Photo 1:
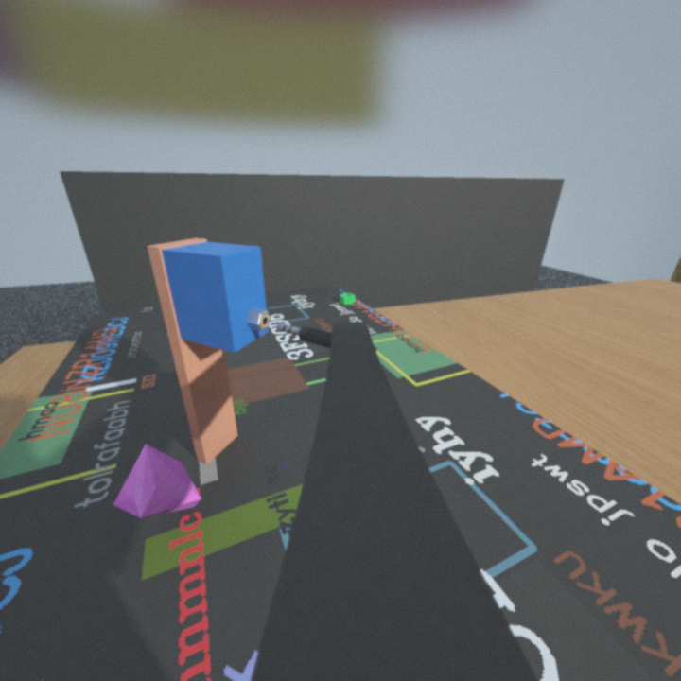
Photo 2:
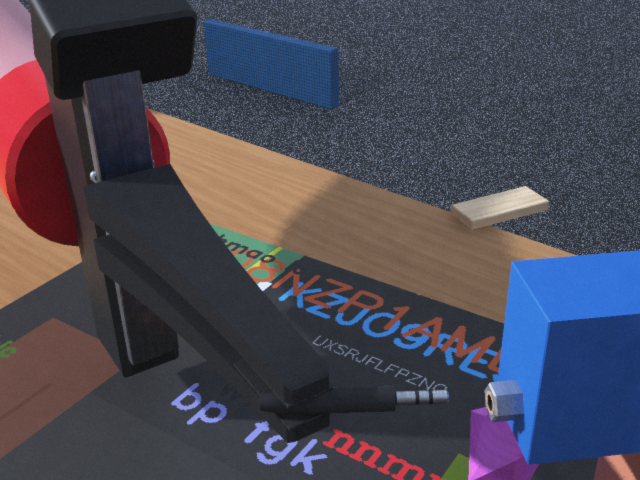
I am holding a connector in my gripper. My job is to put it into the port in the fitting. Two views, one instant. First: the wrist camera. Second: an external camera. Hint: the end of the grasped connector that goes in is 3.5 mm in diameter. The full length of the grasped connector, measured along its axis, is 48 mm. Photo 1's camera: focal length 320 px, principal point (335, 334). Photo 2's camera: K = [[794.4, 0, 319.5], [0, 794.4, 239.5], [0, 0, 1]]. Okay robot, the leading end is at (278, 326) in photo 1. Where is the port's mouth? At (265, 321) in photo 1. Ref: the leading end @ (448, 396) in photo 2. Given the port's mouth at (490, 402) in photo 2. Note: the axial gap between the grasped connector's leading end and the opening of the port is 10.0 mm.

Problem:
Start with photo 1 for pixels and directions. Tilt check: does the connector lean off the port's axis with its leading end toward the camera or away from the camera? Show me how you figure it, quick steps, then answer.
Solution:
Leading end at (278, 326)
20 mm back along its center line: (314, 336)
If it were straight, that would be at (316, 334)
The difference has a component of 1.9 px toward the camera
At about 1.02 px/mm, that's 1.9 / 1.02 = 1.9 mm
Its tail end leans asin(1.9 / 20) = 5° that way, so its leading end points away from the camera
So: away
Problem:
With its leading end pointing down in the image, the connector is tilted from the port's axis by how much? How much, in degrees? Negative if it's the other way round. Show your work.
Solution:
Leading end at (278, 326)
20 mm back along its center line: (314, 336)
If it were straight, that would be at (316, 334)
The difference has a component of 2.2 px down in the image
At about 2.31 px/mm, that's 2.2 / 2.31 = 1.0 mm
Its tail end leans asin(1.0 / 20) = 3° that way, so its leading end points up in the image
So: -3
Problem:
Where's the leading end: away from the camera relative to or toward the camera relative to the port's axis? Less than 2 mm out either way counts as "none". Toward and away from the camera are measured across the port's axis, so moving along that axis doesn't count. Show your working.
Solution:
Photo 1: leading end at (278, 326), port at (265, 321)
Photo 2: leading end at (448, 396), port at (490, 402)
Let g be the gap along the axis, d the offset away from photo 1's camera, and s the offset downward in photo 1
s ≈ 1.3 mm
In photo 1 it looks 6.3 mm out along the axis: 0.81 g + 0.58 d = 6.3
In photo 2 it looks -2.5 mm across the axis (down is positive): 0.94 d + 0.34 s = -2.5
Solving: g = 10.0 mm, d = -3.1 mm
So: toward
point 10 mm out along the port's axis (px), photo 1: (282, 324)
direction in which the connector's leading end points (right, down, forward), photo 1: [-0.86, -0.22, 0.47]
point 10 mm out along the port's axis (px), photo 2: (451, 406)
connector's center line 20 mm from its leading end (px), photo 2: (370, 399)
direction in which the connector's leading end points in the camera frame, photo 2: [1.00, -0.03, 0.00]
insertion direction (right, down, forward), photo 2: [0.99, -0.08, 0.09]
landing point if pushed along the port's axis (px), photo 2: (486, 393)
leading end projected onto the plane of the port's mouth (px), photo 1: (260, 322)
